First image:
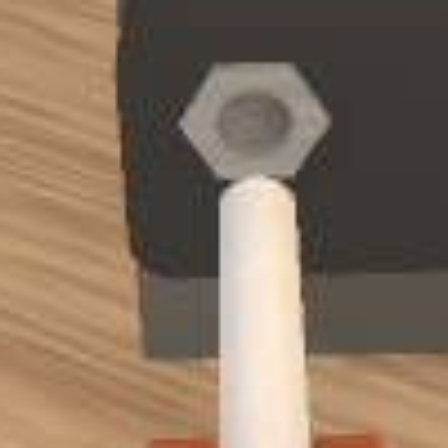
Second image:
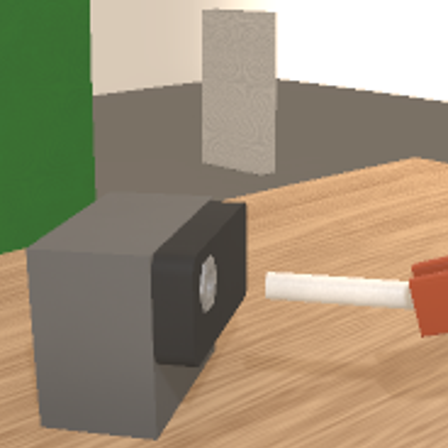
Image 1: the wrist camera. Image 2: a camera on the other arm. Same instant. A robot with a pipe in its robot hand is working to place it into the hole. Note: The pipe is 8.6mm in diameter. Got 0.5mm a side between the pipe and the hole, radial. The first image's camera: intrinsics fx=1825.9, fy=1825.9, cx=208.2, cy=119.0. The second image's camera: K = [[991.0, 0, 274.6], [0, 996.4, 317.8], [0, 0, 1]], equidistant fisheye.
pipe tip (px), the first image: (257, 208)
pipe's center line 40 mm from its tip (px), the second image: (392, 294)

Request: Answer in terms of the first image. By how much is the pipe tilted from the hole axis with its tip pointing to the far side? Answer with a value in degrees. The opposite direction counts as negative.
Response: 0.0

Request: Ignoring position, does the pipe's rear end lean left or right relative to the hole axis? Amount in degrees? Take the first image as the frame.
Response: 0.0°
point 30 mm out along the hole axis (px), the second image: (301, 290)
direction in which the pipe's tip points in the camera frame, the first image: [0.00, -0.54, 0.84]
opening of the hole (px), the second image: (210, 284)
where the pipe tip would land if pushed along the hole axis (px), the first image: (254, 117)
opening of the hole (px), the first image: (254, 124)
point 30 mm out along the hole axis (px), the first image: (259, 275)
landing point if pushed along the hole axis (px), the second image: (210, 281)
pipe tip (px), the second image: (267, 285)
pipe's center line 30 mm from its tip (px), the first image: (262, 385)
